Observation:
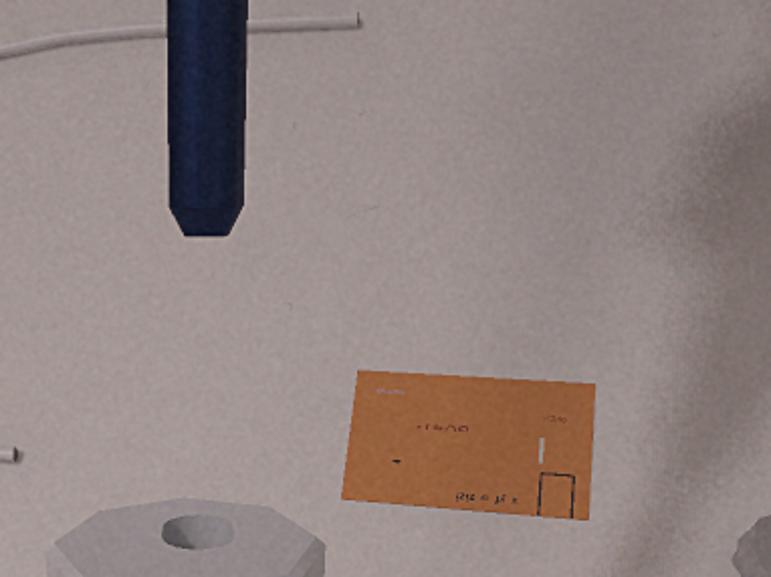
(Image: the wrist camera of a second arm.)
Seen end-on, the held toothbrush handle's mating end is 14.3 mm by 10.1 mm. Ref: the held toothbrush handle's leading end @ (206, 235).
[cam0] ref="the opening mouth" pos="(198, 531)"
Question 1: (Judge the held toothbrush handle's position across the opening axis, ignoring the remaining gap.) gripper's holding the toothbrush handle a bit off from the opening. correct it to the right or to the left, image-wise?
to the left
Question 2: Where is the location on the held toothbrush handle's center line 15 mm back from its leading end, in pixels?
(207, 122)
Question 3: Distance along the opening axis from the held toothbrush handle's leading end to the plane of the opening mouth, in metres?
0.045 m
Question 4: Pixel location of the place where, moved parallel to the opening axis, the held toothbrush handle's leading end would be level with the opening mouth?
(209, 525)
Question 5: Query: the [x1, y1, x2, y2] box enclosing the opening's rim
[161, 515, 235, 549]
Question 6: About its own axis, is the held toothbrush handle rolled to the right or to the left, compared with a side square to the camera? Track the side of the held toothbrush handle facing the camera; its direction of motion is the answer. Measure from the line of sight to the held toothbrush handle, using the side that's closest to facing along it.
left
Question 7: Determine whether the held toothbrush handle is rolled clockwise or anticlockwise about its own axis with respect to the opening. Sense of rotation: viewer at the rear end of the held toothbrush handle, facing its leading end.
clockwise
